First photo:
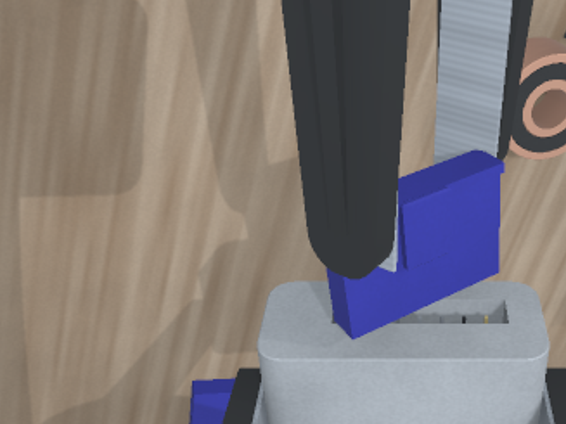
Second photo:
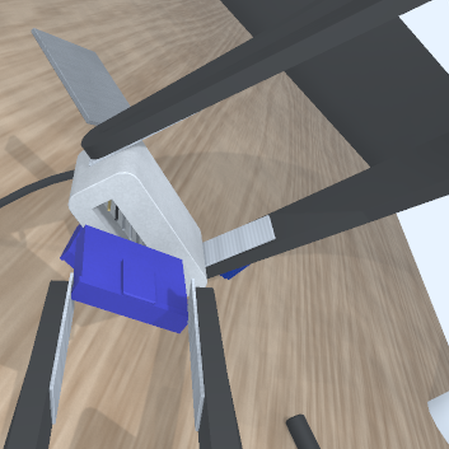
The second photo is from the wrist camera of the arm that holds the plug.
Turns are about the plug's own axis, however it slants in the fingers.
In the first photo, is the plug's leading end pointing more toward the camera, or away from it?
away

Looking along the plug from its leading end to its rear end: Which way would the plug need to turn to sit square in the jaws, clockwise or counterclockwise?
clockwise

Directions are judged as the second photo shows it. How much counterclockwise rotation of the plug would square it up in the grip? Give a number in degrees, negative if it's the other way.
25
